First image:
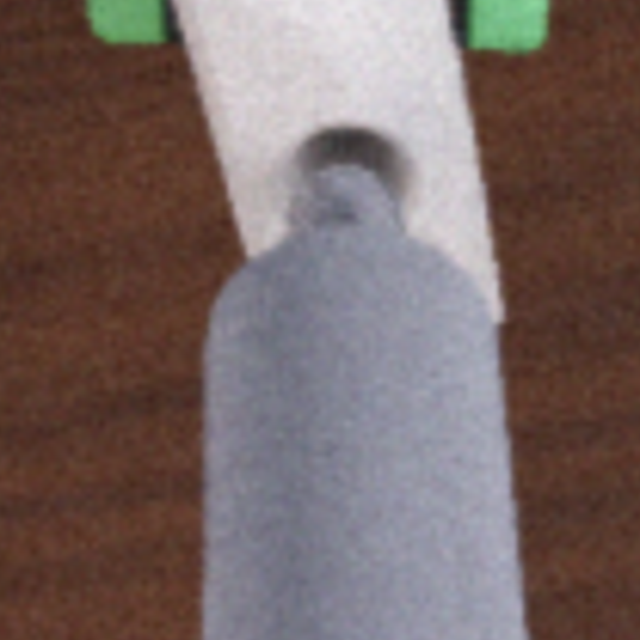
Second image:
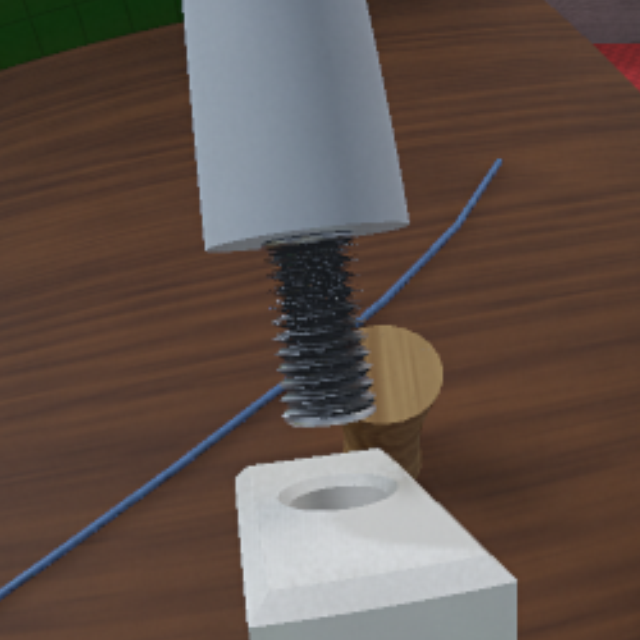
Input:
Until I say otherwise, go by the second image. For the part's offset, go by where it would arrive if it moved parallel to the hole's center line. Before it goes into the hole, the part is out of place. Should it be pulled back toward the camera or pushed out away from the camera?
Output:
Pushed out
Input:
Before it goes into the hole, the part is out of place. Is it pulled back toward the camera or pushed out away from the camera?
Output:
Pulled back
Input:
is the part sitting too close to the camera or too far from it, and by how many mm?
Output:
too close to the camera, 2 mm
